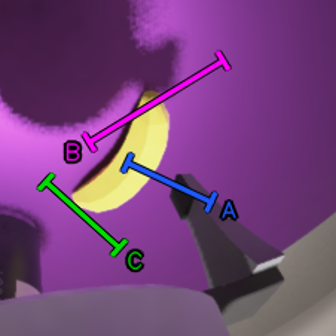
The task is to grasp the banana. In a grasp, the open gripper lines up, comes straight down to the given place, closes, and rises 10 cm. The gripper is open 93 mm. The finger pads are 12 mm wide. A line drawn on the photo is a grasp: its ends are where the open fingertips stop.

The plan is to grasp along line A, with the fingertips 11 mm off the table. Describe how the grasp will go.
A finger hits the banana on the way in.
